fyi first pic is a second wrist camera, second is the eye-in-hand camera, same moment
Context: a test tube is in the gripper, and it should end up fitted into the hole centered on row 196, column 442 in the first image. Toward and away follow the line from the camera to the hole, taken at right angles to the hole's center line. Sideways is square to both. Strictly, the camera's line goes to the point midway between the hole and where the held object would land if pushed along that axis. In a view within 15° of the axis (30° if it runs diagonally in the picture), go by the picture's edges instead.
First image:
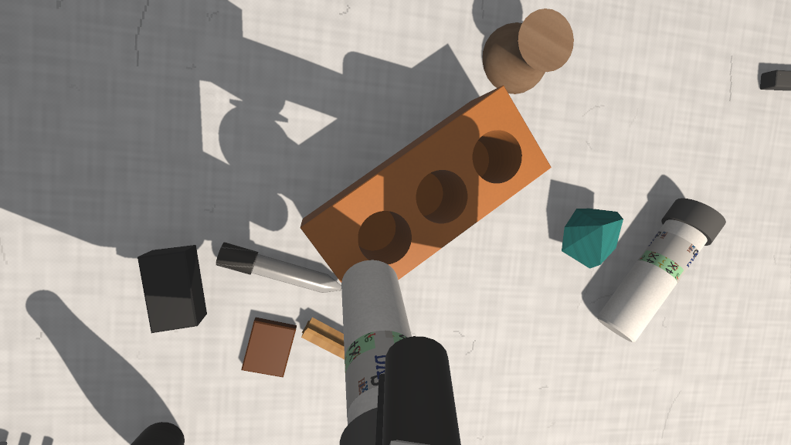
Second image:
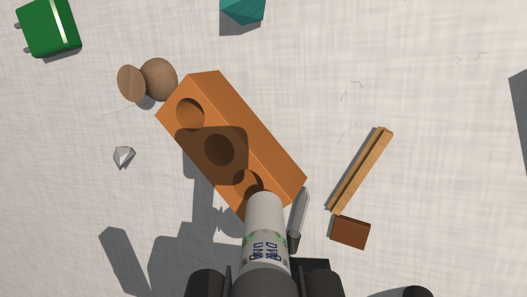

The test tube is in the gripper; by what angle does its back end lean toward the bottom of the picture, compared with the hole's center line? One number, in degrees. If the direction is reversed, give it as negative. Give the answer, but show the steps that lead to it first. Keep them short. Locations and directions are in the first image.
Leading end at (369, 282)
30 mm back along its center line: (378, 345)
If it were straight, that would be at (383, 308)
The difference has a component of 39.1 px toward the bottom of the picture
At about 3.52 px/mm, that's 39.1 / 3.52 = 11.1 mm
Its back end leans asin(11.1 / 30) = 22° that way, so its leading end points toward the top of the picture
Answer: 22

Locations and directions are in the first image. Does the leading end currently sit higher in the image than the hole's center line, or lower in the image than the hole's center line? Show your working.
Leading end at (369, 282), hole at (442, 196)
Gap along the axis ≈ 10.3 mm
Pushed straight in, it lands at (366, 275)
Its miss has a component of 76.5 px toward the bottom of the picture
Scale that way ≈ 2.71 px/mm
Offset = 76.5 / 2.71 = 28.2 mm
Answer: Lower

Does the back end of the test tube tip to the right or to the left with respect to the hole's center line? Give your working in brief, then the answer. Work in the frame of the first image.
Leading end at (369, 282)
30 mm back along its center line: (378, 345)
If it were straight, that would be at (383, 308)
The difference has a component of 4.1 px to the left
At about 3.61 px/mm, that's 4.1 / 3.61 = 1.1 mm
Its back end leans asin(1.1 / 30) = 2° that way, so its leading end points to the right
Answer: Left

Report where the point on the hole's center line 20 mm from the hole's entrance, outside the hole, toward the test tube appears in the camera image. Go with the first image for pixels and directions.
(460, 199)

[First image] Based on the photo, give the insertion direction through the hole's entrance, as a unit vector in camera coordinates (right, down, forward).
[-0.19, -0.11, 0.98]

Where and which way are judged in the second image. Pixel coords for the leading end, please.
(264, 206)

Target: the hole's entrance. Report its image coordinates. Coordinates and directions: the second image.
(218, 150)

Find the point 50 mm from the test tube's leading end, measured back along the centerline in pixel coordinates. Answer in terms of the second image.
(264, 276)

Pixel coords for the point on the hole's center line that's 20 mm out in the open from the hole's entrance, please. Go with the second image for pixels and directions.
(198, 162)

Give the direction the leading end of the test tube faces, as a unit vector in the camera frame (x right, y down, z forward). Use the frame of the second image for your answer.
[0.00, -0.32, 0.95]

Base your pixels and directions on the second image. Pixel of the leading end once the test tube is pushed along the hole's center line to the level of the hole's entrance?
(271, 197)
